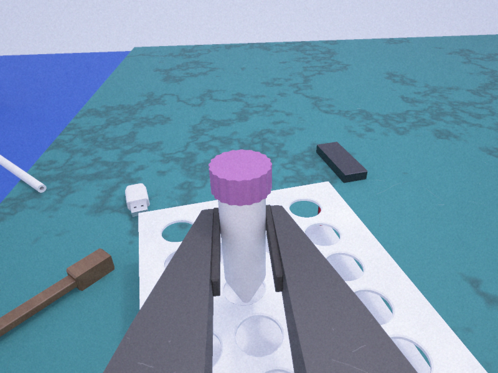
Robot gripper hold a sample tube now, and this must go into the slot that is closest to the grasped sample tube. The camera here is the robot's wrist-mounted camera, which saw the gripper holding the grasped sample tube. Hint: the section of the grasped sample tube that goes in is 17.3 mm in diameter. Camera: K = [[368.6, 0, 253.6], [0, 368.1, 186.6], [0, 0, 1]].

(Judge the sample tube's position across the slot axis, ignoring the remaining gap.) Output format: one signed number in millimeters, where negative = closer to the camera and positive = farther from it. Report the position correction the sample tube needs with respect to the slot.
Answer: 8
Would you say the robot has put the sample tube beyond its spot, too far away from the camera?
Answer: No
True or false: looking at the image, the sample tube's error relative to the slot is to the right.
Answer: True
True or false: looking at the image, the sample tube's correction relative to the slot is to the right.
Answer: False
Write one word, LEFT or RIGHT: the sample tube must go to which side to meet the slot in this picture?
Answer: LEFT
